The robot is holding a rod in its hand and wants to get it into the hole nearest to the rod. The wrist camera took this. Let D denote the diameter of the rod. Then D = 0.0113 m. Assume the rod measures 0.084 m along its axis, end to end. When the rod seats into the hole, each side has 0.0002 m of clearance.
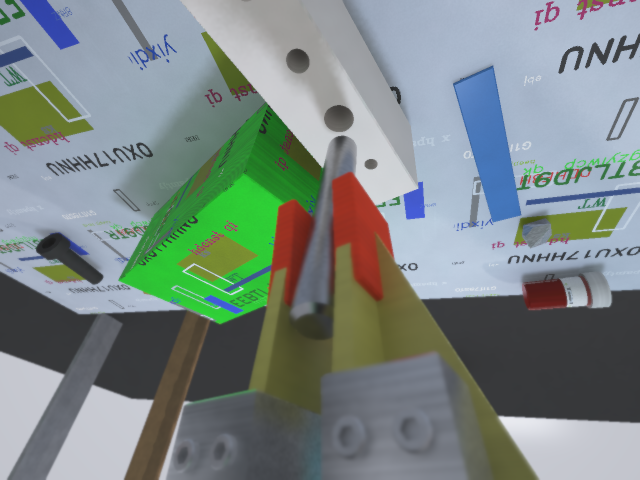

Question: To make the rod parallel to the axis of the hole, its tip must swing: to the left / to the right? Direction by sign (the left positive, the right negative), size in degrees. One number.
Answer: 2
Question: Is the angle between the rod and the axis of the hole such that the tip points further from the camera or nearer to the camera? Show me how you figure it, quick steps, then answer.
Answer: If it were straight, the rod would be seen about 36° from end-on
It's seen about 24° from end-on
Its tail end leans 36 - 24 = 12° nearer to the camera, so its tip points further from the camera
=> Further
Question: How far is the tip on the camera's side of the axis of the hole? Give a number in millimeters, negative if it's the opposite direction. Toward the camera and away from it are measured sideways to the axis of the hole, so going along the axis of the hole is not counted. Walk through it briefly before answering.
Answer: Tip at (342, 148), hole at (338, 119)
Gap along the axis ≈ 10.2 mm
Pushed straight in, it lands at (344, 133)
Its miss has a component of 13.4 px further from the camera
Scale that way ≈ 2.22 px/mm
Offset = 13.4 / 2.22 = 6.0 mm
=> -6.0
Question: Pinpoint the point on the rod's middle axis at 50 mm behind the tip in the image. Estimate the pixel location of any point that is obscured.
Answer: (331, 224)
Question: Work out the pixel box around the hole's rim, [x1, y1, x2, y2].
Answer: [324, 105, 353, 132]
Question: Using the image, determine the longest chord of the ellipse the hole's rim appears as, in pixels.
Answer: 30 px
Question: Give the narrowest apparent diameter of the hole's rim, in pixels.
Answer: 27 px
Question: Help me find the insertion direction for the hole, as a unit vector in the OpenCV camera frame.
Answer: [0.10, -0.79, 0.61]
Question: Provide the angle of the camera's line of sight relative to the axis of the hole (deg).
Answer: 32°
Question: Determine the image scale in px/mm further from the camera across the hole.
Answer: 2.3
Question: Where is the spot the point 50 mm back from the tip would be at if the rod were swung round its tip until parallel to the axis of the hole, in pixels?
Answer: (333, 252)
